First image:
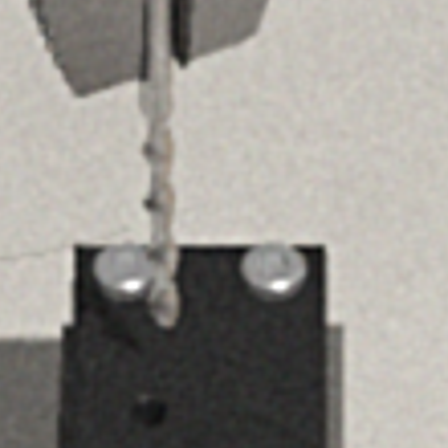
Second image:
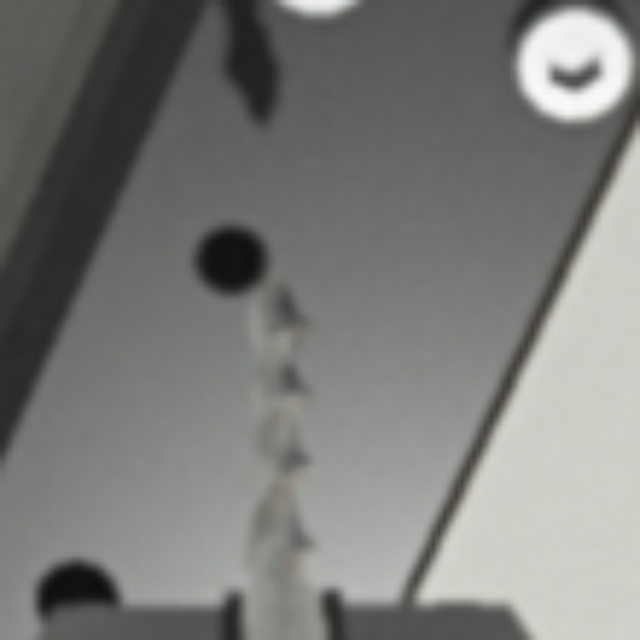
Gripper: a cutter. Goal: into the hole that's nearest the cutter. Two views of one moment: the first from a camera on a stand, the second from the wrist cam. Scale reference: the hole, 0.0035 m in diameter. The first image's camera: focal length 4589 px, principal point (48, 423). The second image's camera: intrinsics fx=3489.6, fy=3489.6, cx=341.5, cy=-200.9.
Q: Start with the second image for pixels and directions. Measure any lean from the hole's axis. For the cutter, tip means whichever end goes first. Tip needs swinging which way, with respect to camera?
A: Away from the camera.

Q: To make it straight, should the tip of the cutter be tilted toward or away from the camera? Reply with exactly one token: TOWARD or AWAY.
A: AWAY

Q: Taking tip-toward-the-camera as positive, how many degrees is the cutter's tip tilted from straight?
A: 3 degrees

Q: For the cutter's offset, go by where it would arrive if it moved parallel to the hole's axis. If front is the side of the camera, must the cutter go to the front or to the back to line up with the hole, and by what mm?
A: To the back, 1.6 mm.

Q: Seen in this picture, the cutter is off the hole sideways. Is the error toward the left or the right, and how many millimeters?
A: Toward the right, 2.5 mm

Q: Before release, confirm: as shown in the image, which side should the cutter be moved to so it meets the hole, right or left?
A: Left

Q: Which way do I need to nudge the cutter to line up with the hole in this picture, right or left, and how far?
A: Left, 2.5 mm
